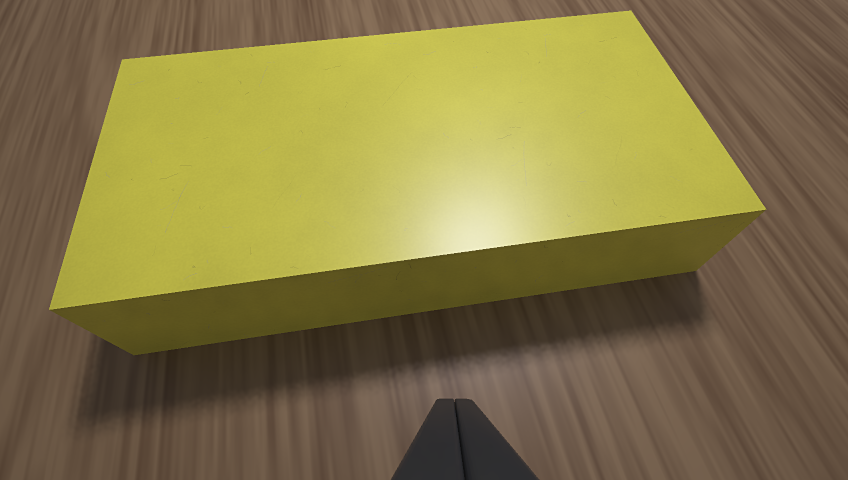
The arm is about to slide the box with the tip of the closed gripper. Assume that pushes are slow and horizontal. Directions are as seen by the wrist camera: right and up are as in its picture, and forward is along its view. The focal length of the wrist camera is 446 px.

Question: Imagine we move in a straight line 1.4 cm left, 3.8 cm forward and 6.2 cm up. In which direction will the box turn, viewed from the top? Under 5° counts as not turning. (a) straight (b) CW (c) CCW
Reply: a

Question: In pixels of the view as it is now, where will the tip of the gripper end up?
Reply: (415, 222)

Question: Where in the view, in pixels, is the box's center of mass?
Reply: (408, 164)

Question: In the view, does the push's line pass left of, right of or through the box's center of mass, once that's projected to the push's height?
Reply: Through it

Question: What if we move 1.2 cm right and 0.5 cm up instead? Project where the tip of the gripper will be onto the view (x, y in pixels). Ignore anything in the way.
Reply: (489, 389)
